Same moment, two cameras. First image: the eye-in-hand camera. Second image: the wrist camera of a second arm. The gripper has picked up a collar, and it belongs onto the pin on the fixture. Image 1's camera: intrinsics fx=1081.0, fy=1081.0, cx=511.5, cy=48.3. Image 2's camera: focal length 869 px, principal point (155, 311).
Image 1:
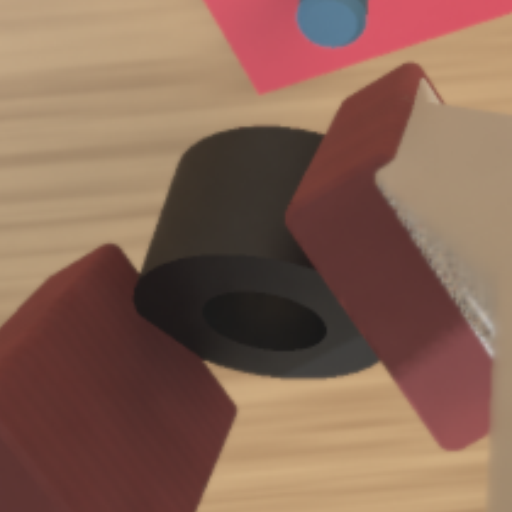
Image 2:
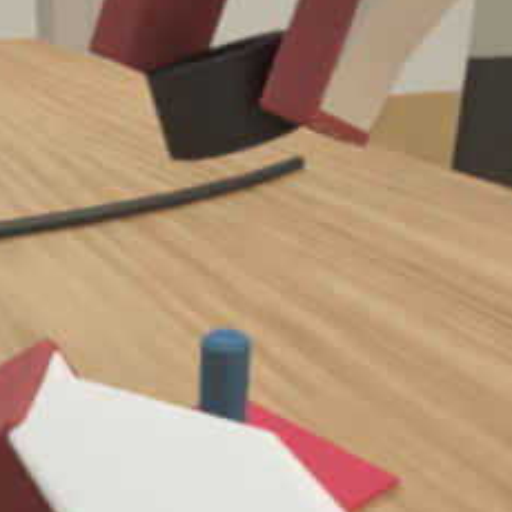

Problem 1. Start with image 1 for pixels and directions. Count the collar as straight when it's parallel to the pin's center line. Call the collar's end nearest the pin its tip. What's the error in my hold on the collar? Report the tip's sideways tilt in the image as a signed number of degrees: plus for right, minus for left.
5°
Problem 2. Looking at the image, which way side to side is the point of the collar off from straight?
Right
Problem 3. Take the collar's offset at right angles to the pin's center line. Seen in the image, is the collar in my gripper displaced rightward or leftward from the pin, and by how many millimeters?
Leftward, 1 mm
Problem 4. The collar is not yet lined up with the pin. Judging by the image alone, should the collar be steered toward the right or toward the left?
Toward the right
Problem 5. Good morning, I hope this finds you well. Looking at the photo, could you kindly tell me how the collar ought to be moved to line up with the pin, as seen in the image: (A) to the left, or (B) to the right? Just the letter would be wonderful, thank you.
B
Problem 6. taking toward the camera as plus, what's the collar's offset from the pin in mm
+1 mm
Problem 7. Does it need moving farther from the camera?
Yes.
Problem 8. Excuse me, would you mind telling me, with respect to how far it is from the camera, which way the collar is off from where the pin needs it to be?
Too near the camera
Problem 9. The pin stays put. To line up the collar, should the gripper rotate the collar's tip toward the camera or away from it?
Rotate the tip 17° away from the camera.
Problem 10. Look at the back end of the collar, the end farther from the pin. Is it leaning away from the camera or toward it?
Away
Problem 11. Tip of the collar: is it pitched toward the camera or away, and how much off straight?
Toward, 17°
